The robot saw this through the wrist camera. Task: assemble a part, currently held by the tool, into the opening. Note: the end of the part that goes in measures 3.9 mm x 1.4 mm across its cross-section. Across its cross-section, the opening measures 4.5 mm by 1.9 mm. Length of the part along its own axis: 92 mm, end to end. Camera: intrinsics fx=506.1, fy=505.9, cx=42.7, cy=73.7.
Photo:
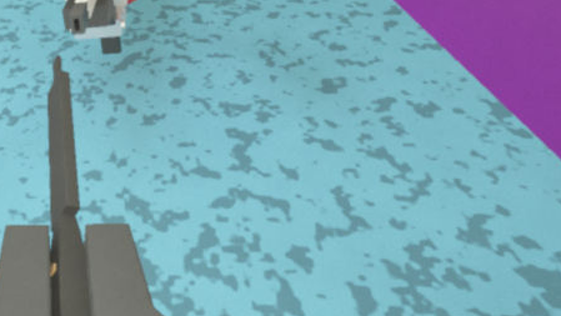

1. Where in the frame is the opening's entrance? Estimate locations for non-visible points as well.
(76, 24)
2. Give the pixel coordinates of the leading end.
(56, 57)
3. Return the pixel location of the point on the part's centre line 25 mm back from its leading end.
(59, 113)
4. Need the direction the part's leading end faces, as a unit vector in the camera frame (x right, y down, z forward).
[-0.01, -0.63, 0.78]
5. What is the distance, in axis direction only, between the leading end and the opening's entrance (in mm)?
23.3
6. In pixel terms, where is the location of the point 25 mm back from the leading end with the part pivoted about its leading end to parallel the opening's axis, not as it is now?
(39, 98)
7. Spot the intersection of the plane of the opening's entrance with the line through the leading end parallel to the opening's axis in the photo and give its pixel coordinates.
(68, 29)
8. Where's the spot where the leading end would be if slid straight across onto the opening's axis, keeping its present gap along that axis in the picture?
(65, 53)
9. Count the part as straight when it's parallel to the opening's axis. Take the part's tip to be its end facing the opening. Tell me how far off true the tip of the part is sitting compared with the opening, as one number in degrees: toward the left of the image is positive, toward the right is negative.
15°
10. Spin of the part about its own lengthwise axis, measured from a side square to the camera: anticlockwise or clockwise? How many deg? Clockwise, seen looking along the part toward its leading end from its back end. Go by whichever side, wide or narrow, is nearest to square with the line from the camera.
Can't tell exactly from this view: probably between 45° clockwise and 16° clockwise. I'd look again from closer, or from another side.
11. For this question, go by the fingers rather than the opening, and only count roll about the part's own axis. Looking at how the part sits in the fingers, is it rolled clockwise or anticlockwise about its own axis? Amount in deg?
Can't tell exactly from this view: somewhere between 35° clockwise and 7° clockwise. A closer look or another angle would help.
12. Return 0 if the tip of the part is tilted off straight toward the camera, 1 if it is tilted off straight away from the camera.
0
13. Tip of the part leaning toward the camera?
Yes
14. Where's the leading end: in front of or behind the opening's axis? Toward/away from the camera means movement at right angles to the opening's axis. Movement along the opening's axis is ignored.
behind
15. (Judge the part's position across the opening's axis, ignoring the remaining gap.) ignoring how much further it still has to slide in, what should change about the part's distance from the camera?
make it closer
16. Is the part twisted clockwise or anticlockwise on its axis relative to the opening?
clockwise
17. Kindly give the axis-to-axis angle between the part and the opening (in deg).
17
